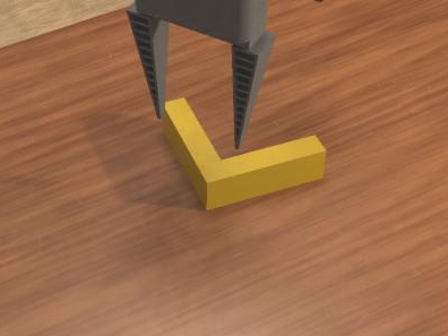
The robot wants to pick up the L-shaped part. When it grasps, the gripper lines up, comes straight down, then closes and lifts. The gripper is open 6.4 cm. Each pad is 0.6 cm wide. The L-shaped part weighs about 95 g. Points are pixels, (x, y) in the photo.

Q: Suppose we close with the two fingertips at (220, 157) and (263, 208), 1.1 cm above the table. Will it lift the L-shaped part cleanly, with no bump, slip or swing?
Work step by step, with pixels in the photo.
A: Way in: clear.
The fingers overlap it by 1.9 cm from their tips.
Width at the pads: 2.0 cm
Once gripped, the pads press on it about 5° from head-on.
Weight: about 95 g
Center of mass: (229, 159), 2.3 cm horizontally from the middle of where it's gripped
The pads can hold that.
Answer: Yes.
